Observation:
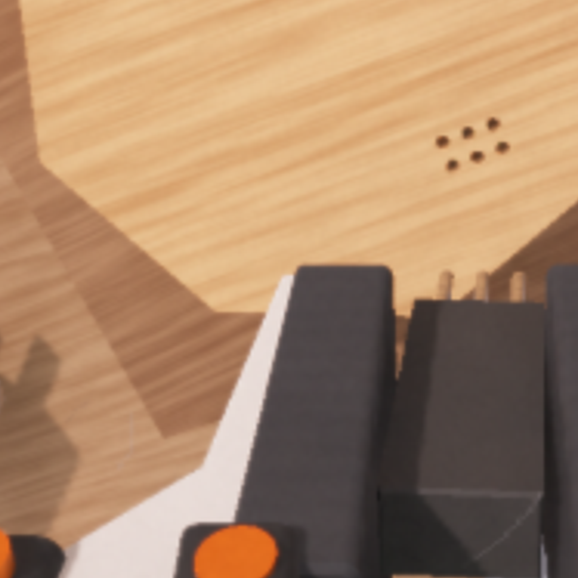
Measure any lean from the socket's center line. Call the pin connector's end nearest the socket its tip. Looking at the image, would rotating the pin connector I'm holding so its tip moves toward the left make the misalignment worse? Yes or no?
No

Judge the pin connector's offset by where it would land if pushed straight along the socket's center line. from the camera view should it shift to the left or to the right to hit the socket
to the left

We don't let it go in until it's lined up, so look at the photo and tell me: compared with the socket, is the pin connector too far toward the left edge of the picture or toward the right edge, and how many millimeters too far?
Toward the right edge, 0.9 mm

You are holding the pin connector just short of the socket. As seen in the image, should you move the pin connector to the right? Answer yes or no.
No

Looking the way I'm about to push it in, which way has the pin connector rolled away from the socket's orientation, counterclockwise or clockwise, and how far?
Clockwise, 21°.

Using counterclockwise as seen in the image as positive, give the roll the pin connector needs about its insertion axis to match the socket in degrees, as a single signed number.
21

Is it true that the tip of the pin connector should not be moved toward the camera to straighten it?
Yes

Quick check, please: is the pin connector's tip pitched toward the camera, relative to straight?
Yes
